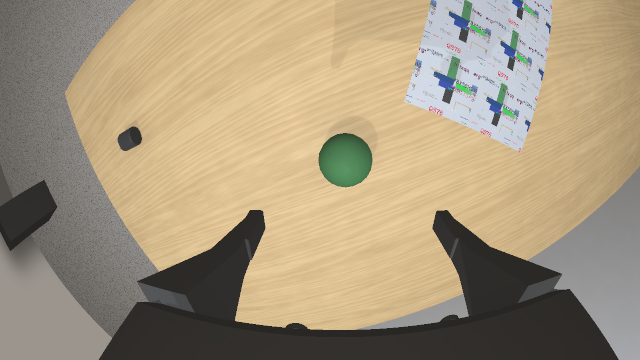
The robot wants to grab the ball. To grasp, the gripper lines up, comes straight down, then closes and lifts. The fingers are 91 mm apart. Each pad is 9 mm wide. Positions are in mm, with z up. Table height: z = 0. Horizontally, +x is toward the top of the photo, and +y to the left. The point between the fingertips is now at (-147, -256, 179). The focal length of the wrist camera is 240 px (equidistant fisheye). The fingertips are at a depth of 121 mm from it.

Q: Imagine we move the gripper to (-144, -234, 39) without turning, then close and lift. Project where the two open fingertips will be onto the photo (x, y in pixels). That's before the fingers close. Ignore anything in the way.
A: (278, 147) and (364, 147)

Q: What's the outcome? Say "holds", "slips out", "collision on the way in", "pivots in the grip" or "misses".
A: collision on the way in
